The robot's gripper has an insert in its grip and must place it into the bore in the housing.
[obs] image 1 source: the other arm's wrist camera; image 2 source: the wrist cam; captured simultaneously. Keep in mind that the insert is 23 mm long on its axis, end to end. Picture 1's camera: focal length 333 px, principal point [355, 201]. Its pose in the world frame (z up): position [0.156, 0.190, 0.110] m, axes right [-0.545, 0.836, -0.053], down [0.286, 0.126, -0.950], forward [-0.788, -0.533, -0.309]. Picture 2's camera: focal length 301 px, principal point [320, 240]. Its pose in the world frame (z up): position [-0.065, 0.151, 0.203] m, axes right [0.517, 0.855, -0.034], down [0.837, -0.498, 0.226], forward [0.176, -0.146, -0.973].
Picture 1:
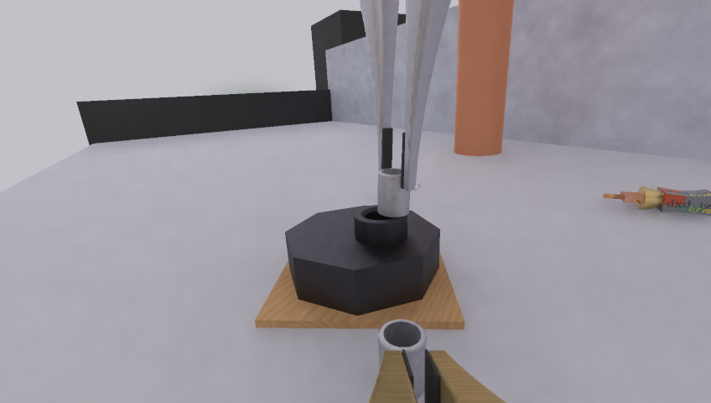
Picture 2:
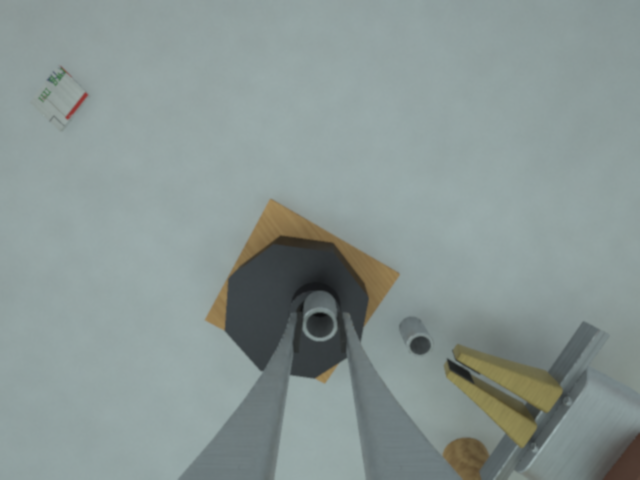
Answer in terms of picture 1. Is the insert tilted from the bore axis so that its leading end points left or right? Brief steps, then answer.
Leading end at [393, 211]
20 mm back along its center line: [394, 177]
If it were straight, that would be at [392, 177]
The difference has a component of 1.7 px right
At about 1.83 px/mm, that's 1.7 / 1.83 = 0.9 mm
Its back end leans asin(0.9 / 20) = 3° that way, so its leading end points left
=> left
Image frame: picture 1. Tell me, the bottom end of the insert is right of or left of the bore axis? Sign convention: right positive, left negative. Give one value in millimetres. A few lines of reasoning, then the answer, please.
Leading end at [393, 211], bore at [380, 213]
Gap along the axis ≈ 0.6 mm
Pushed straight in, it lands at [393, 212]
Its miss has a component of 12.8 px right
Scale that way ≈ 1.76 px/mm
Offset = 12.8 / 1.76 = 7.3 mm
=> 7.3
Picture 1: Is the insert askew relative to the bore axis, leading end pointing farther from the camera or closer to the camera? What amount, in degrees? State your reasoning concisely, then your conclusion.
If it were straight, the insert would be seen about 70° from end-on
It's seen about 69° from end-on
Its back end leans 70 - 69 = 1° closer to the camera, so its leading end points farther from the camera
=> 1° farther
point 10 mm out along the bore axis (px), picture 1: [380, 196]
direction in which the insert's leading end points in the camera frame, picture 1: [0.01, 0.95, 0.32]
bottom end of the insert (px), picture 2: [320, 305]
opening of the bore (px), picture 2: [314, 315]
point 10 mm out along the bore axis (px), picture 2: [313, 324]
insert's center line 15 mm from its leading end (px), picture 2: [320, 317]
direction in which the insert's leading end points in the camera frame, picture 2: [0.00, -0.19, 0.98]
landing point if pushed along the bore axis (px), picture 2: [320, 305]
